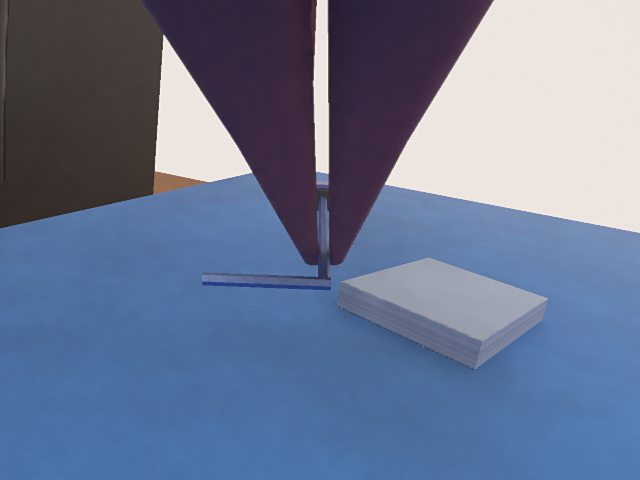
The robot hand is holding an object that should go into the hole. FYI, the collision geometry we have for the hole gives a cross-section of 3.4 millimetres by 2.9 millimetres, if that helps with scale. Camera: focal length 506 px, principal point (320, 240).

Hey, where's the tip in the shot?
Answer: (322, 199)
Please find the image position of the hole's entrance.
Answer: (322, 199)
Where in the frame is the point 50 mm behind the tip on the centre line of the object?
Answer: (323, 240)
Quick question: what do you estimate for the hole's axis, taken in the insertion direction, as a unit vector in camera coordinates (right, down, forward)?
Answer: [-0.01, -0.19, 0.98]
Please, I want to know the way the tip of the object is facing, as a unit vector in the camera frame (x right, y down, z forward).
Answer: [0.00, -0.32, 0.95]
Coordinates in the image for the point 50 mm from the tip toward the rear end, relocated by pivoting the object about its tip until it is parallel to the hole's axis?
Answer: (325, 218)
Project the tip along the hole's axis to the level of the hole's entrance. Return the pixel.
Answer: (322, 199)
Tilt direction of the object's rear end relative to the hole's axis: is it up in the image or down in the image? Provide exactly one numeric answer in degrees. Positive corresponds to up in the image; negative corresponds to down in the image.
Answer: -8
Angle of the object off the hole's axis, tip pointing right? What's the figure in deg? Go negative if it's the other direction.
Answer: 1
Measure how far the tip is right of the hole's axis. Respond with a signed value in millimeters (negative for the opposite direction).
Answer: 0
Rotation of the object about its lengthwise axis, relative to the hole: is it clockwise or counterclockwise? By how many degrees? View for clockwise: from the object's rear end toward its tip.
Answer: Can't tell exactly from this view: probably between 11 degrees clockwise and 19 degrees counterclockwise. I'd look again from closer, or from another side.
